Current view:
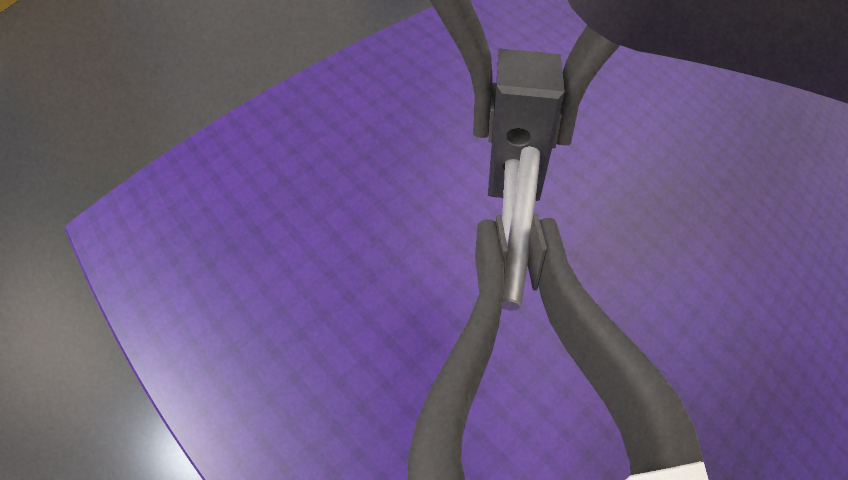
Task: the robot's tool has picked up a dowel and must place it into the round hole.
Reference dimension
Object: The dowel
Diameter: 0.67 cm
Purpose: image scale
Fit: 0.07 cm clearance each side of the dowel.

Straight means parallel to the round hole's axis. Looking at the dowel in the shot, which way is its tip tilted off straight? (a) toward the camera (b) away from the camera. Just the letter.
b

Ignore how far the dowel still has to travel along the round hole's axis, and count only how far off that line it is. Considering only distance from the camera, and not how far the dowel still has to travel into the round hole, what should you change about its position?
Move it closer to the camera

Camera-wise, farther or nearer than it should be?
Farther

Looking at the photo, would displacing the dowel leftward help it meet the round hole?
Yes

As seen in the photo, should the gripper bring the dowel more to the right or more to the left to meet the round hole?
It should bring it more to the left.

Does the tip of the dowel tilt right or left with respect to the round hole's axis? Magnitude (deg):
right, 5°
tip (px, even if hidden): (530,152)
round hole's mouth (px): (518,137)
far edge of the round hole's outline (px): (518,145)
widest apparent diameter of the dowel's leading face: 16 px
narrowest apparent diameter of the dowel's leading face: 12 px
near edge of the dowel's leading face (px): (530,146)
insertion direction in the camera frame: [0.14, -0.85, 0.51]
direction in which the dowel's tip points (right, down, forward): [0.23, -0.82, 0.53]

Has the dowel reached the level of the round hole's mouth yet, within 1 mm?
yes
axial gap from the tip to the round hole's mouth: 0.6 mm
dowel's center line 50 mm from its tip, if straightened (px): (527,285)
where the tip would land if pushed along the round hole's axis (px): (530,151)
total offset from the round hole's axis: 8.0 mm
